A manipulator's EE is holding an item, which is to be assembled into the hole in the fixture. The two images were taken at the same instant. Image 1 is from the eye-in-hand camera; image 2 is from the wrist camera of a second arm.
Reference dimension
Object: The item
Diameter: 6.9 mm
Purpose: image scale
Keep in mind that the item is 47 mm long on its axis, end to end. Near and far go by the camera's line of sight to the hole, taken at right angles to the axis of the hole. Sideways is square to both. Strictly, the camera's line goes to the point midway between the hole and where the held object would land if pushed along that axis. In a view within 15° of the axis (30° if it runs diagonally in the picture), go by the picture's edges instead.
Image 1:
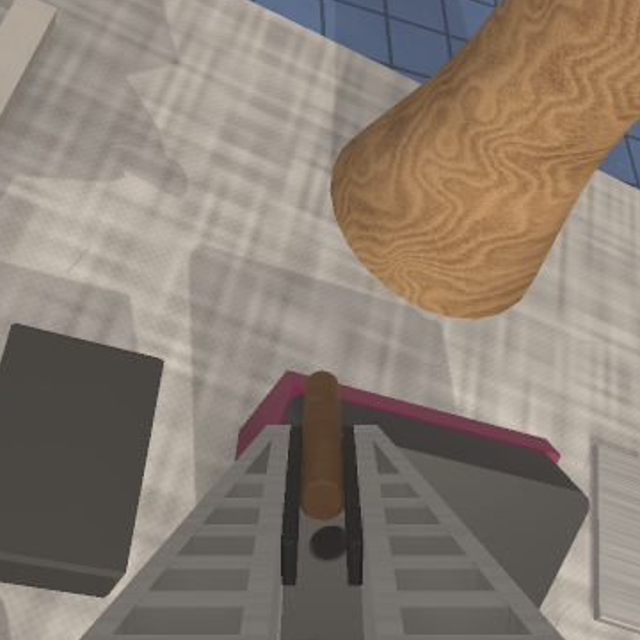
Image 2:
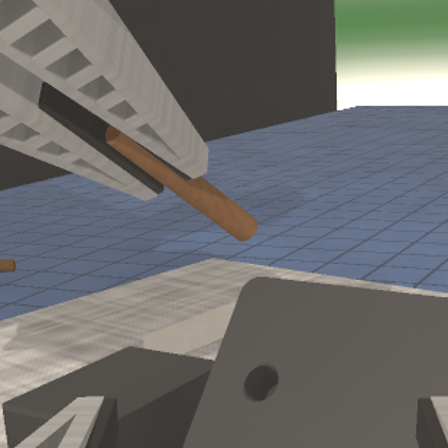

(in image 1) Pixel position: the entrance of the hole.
[329, 544]

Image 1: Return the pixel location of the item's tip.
[322, 385]

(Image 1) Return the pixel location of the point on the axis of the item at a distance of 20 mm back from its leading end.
[322, 427]

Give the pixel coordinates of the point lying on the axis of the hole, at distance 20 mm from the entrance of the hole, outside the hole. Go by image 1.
[349, 599]

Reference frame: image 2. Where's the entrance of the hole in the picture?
[260, 382]

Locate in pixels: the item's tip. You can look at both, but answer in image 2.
[248, 230]

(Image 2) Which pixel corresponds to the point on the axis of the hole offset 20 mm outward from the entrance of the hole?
[218, 347]

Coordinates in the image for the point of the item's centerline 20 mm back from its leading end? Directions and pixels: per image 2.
[195, 190]

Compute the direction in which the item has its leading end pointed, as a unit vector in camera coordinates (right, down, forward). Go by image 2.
[0.60, 0.40, 0.69]

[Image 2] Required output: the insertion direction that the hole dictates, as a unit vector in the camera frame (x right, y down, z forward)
[0.44, 0.43, 0.79]

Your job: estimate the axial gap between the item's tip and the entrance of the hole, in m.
0.0038

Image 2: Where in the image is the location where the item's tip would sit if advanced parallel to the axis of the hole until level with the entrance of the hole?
[254, 237]

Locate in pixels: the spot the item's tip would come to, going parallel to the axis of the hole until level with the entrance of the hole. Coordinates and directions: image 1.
[318, 378]

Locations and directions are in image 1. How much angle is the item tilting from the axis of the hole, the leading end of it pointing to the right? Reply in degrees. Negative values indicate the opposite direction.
10

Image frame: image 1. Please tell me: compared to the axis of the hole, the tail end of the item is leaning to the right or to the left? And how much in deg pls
10° left

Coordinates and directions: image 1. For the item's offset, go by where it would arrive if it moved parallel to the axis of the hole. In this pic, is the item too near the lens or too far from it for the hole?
Too near

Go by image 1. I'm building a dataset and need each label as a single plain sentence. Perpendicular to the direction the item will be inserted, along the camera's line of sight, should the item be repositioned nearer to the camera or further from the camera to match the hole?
It should be repositioned further from the camera.

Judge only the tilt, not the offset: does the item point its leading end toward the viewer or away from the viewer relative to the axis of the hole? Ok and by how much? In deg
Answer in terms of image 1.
5° away

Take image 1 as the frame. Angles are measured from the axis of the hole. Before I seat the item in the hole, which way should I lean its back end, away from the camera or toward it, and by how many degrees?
Away from the camera, by 5 degrees.
